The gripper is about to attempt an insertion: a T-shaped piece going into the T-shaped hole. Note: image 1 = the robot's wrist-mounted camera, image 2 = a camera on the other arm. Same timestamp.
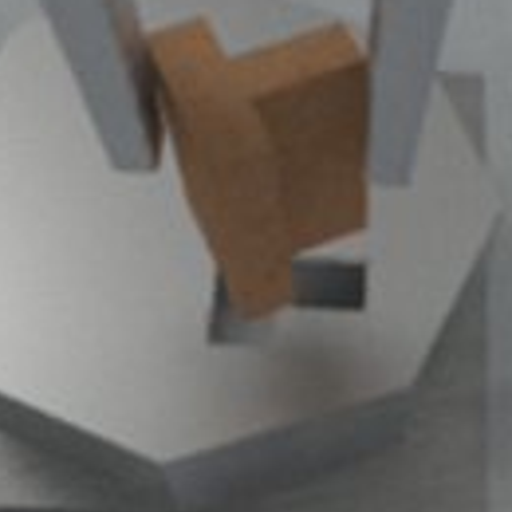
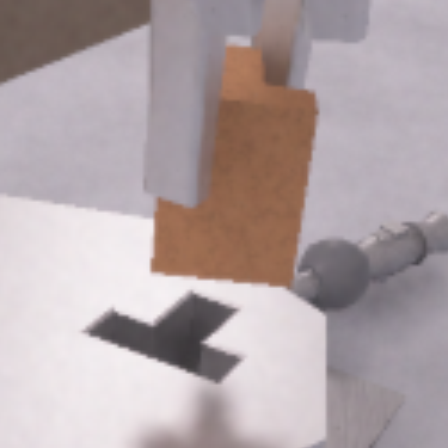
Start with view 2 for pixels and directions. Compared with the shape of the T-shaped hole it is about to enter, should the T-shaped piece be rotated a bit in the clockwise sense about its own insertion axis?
Yes
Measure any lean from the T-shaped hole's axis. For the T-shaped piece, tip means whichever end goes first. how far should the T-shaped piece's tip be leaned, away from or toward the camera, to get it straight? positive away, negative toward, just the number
-2°
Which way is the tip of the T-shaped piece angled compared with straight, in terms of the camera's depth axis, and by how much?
Away from the camera, 2°
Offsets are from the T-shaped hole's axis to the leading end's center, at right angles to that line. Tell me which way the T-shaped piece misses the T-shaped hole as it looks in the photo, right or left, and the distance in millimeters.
Right, 5.7 millimeters
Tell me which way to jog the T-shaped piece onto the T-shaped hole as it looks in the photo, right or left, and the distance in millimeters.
Left, 5.7 millimeters
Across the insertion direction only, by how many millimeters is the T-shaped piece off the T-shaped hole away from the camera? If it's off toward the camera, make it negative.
-1.5 mm
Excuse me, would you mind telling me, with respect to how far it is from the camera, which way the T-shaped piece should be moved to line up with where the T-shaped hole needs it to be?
Farther from the camera
